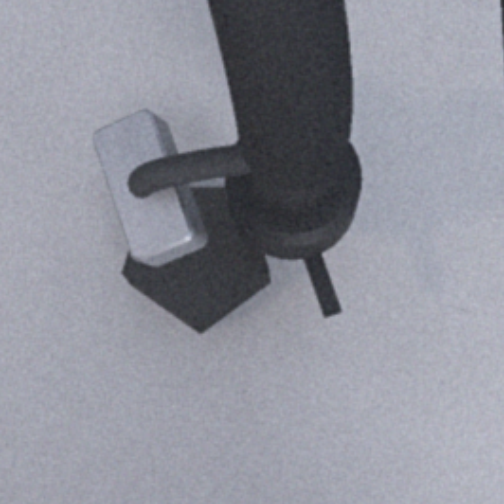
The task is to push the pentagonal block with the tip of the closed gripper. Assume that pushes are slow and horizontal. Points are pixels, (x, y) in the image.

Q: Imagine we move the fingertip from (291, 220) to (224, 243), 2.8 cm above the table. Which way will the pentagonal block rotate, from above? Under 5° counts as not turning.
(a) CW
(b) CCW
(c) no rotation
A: c

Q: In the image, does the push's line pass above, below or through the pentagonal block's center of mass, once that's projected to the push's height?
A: Through it

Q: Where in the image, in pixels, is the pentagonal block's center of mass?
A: (198, 255)
